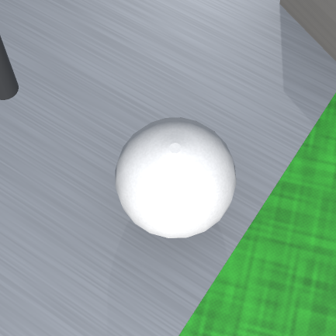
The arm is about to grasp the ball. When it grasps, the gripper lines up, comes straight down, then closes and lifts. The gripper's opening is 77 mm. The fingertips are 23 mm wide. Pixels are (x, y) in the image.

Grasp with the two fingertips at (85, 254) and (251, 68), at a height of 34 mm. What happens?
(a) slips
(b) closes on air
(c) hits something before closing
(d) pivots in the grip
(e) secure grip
a
